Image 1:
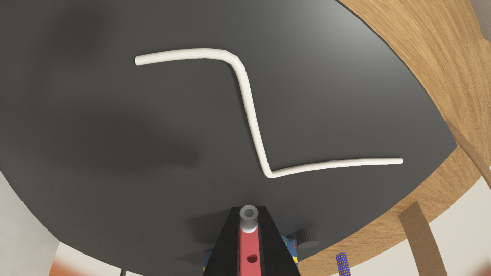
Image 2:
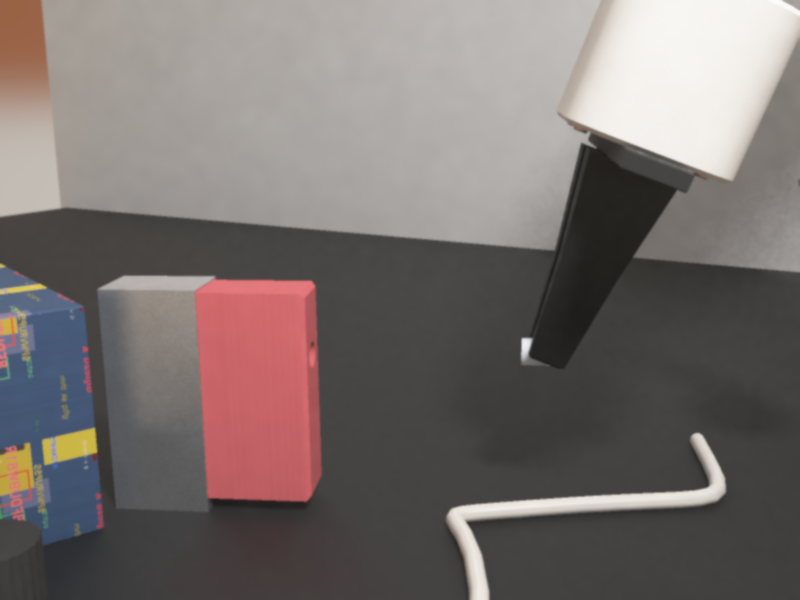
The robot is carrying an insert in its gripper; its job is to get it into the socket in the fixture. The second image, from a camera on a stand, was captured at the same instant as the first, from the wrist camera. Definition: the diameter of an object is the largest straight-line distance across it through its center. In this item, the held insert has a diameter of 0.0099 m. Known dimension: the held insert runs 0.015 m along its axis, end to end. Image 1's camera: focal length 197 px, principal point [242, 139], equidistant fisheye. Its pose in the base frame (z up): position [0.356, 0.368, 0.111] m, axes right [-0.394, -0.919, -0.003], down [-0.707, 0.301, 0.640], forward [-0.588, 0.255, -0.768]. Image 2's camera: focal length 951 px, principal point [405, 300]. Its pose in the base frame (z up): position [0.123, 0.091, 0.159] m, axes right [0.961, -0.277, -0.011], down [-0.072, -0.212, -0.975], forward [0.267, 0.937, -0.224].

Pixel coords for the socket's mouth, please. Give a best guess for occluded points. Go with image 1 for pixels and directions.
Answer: [252, 258]
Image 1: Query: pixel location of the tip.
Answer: [248, 225]
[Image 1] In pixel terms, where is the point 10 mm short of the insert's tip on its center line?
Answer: [248, 217]
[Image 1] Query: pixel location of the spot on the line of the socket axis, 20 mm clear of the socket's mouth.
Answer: [252, 251]
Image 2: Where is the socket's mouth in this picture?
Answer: [312, 354]
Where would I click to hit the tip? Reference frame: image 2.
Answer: [521, 351]
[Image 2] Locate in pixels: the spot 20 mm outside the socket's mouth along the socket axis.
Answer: [364, 355]
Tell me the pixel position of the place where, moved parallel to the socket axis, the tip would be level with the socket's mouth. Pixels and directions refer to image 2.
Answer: [314, 347]
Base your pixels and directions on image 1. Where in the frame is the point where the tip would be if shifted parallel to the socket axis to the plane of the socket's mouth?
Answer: [247, 259]
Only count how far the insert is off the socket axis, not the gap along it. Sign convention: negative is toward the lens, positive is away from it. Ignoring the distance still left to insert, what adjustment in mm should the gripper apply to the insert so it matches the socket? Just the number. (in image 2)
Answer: -3.3
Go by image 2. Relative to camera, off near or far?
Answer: Far
